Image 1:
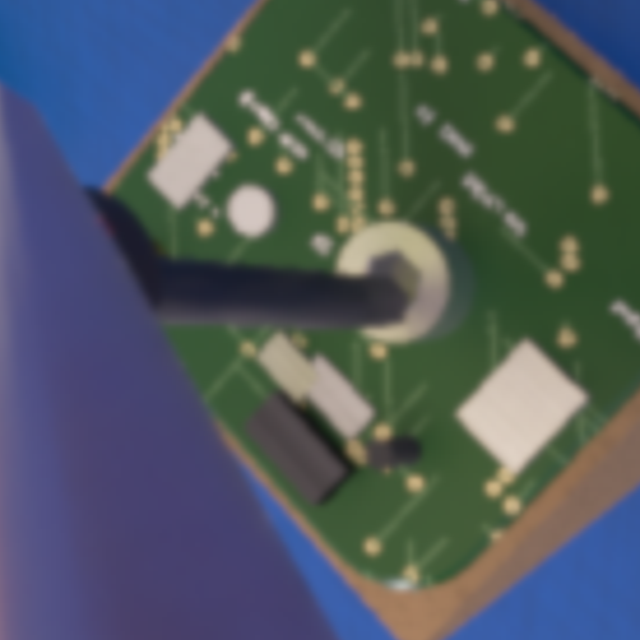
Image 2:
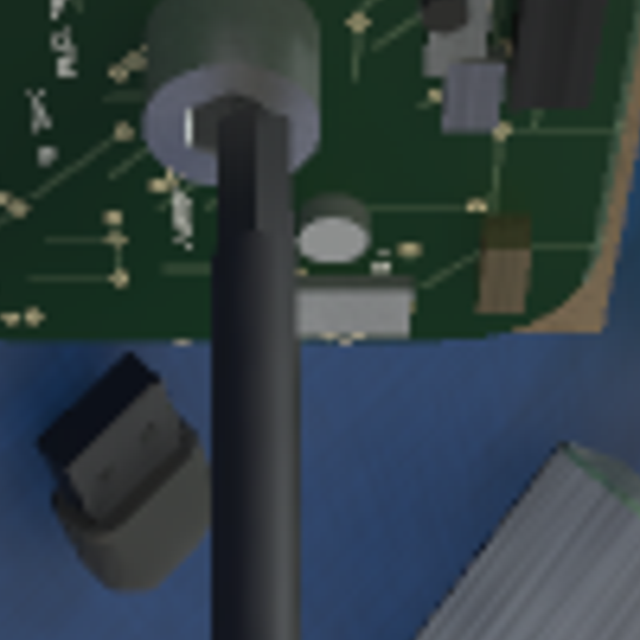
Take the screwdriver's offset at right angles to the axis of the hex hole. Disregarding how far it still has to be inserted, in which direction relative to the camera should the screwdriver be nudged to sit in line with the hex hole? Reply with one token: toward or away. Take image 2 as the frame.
away
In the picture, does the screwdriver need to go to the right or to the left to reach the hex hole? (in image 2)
It needs to go to the left.
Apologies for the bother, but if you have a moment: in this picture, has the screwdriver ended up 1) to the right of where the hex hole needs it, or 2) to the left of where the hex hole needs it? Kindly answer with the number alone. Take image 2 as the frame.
1
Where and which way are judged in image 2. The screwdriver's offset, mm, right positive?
2 mm
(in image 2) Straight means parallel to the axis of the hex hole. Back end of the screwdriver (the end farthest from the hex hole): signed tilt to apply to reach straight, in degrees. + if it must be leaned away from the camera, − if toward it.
-2°
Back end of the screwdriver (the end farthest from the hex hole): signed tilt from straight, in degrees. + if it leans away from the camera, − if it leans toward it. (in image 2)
2°
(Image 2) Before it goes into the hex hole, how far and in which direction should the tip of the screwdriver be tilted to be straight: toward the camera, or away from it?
2° away from the camera
